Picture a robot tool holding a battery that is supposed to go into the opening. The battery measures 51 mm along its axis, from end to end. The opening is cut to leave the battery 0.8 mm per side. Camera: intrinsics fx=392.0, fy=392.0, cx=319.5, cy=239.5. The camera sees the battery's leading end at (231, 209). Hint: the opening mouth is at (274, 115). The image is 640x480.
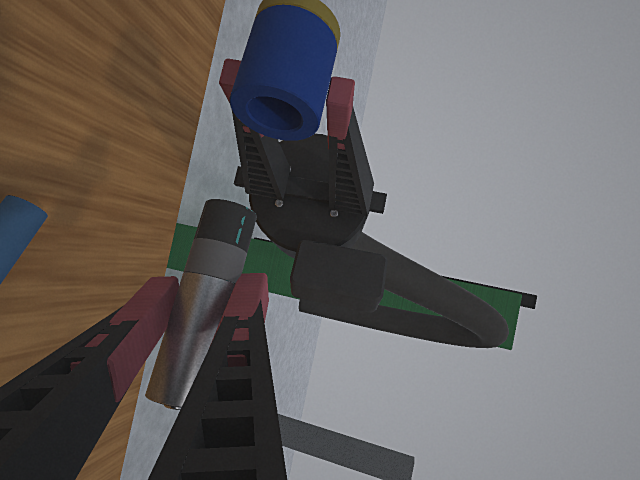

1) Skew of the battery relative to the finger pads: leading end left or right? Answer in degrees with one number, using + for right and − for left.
14

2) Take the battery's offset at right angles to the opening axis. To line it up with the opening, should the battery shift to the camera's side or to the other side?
the camera's side

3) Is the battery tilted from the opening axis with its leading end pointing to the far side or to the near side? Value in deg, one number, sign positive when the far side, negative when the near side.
0

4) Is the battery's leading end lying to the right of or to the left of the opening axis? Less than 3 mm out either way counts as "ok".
Left

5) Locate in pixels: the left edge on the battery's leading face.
(205, 201)

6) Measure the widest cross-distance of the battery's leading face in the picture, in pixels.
54 px

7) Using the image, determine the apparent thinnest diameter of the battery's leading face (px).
16 px

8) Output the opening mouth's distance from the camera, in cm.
12.0 cm

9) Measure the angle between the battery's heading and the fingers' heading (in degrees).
57°

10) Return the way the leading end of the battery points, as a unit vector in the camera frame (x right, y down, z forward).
[0.20, -0.94, 0.28]

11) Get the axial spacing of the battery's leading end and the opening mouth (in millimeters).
30 mm

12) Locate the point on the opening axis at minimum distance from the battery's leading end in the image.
(248, 210)

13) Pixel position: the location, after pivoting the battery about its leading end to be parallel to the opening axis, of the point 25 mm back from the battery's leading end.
(205, 298)

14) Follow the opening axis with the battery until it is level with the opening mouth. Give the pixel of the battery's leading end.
(258, 116)
